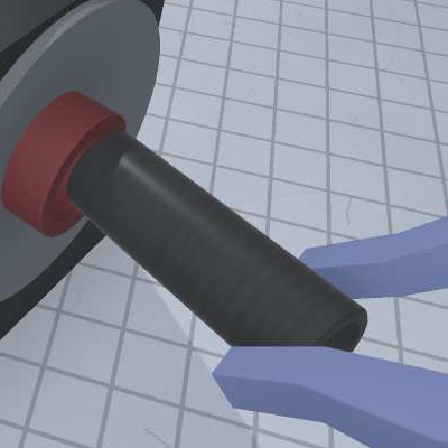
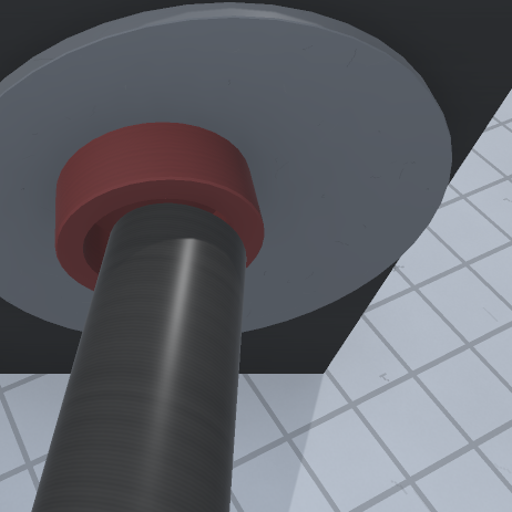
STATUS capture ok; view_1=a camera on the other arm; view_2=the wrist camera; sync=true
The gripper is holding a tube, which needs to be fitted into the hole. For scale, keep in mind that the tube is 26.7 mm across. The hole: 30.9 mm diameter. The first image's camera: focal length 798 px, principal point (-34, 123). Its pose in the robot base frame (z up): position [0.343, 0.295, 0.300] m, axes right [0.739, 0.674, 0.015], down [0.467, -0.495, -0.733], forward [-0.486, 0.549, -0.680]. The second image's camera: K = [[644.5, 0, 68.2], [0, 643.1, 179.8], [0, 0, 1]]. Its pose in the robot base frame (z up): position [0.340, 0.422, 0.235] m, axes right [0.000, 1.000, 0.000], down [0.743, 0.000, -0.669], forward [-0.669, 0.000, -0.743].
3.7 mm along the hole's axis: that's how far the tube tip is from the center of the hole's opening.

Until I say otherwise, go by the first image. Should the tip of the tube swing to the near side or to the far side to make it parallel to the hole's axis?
near side
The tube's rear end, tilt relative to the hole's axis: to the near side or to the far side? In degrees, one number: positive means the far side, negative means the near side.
-14
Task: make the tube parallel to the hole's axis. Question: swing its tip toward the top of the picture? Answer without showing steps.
no
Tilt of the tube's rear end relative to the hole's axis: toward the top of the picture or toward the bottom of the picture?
down
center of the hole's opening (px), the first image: (85, 177)
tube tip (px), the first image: (102, 170)
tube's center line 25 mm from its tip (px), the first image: (163, 220)
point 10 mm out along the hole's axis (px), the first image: (113, 194)
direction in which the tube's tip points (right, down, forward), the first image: [-0.55, -0.50, 0.67]
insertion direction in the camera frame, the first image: [-0.74, -0.47, 0.49]
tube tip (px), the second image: (175, 253)
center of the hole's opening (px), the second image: (158, 247)
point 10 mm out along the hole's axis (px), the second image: (163, 289)
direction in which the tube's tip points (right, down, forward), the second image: [0.25, -0.65, 0.72]
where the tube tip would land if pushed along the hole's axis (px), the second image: (173, 238)
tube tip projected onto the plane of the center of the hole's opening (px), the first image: (92, 164)
